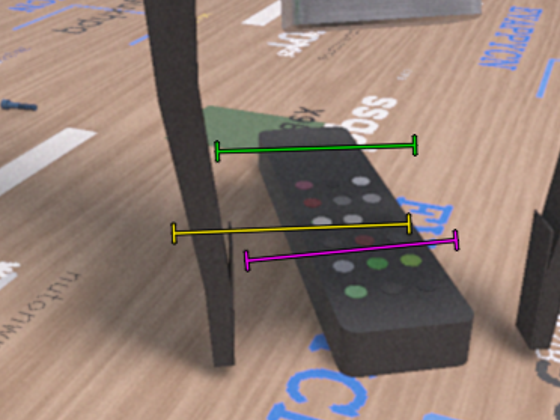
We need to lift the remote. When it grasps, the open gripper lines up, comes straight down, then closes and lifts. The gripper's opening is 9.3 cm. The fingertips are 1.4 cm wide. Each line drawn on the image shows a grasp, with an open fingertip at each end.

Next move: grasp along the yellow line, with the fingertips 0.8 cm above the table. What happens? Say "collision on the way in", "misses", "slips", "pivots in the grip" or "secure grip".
secure grip
